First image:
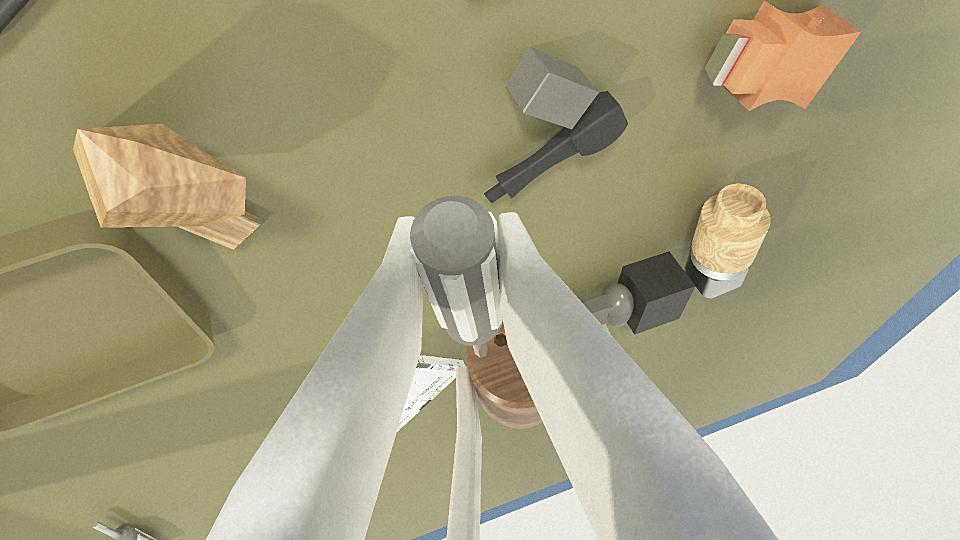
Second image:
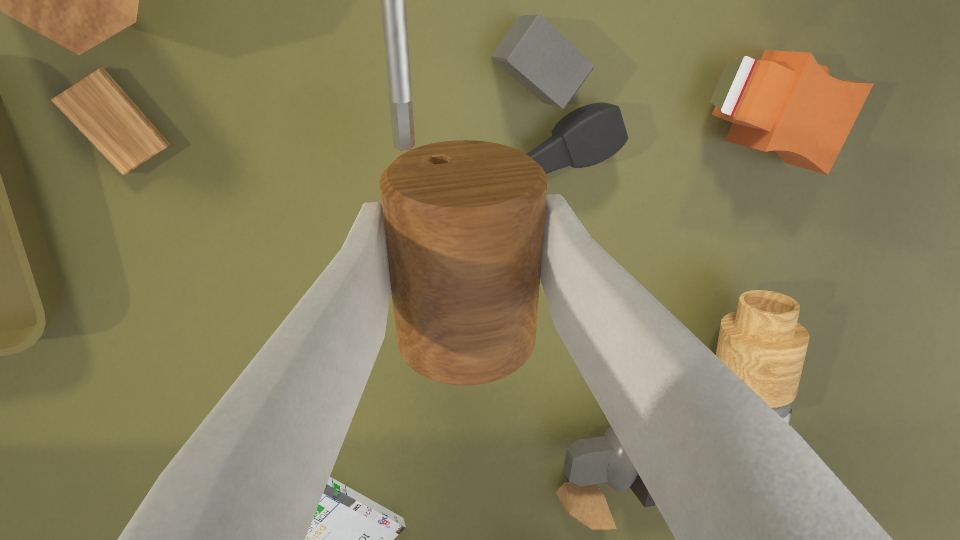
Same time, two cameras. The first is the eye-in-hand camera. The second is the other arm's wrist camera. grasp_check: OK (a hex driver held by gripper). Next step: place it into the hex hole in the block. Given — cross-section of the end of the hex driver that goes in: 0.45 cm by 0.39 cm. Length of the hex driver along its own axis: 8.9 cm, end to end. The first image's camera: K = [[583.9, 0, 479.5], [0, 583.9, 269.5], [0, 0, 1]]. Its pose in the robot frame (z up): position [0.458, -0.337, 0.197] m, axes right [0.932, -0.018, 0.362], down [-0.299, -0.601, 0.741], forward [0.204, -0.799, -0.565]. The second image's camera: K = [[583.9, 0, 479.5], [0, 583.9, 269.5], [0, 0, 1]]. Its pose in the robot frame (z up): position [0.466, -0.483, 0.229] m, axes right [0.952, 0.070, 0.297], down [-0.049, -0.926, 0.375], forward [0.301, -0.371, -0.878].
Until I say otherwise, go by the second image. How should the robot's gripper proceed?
Shift the hex driver 7 mm right and 4 mm farther from the camera. Then slide it straight in.
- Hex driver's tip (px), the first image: [481, 351]
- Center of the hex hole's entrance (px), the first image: [501, 339]
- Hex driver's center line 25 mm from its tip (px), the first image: [475, 328]
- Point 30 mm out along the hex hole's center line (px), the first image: [497, 309]
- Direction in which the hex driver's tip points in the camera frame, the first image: [0.07, 0.39, 0.92]
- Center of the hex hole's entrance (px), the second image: [439, 159]
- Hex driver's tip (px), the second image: [404, 147]
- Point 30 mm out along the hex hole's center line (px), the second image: [433, 11]
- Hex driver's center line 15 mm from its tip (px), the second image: [398, 73]
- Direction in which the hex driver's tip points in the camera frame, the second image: [0.00, 0.82, 0.58]
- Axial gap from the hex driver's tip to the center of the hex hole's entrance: 5 mm
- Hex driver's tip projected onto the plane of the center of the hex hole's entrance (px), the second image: [406, 168]
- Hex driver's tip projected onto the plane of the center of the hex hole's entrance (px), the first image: [482, 355]
